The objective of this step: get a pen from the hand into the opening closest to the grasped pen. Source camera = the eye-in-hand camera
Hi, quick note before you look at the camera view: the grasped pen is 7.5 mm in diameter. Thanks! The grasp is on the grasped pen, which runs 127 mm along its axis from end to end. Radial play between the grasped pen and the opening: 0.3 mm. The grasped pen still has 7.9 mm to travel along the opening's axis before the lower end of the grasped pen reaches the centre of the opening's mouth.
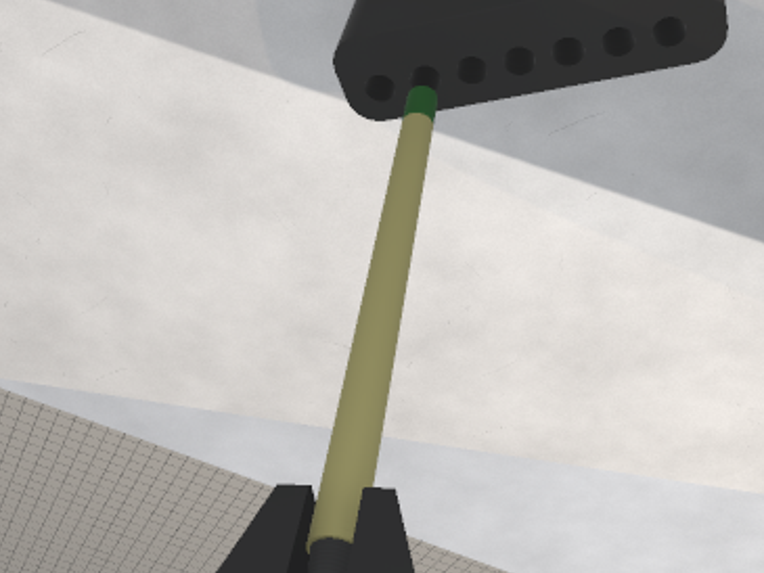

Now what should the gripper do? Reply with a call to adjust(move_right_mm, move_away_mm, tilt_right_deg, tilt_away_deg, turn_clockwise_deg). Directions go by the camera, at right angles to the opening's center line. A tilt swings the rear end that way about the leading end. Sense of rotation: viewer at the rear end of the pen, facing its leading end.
adjust(-0.3, 0.1, 0, 0, 0)
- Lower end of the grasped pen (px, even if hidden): (423, 96)
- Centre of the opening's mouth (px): (425, 79)
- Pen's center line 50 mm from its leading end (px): (395, 236)
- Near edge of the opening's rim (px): (428, 66)
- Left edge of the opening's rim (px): (409, 76)
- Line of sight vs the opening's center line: 32°
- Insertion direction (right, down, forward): [0.07, -0.54, 0.84]
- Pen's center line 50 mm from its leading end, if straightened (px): (395, 235)
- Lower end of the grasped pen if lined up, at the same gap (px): (422, 96)
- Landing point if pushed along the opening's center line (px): (426, 79)
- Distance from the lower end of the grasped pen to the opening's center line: 0.3 mm
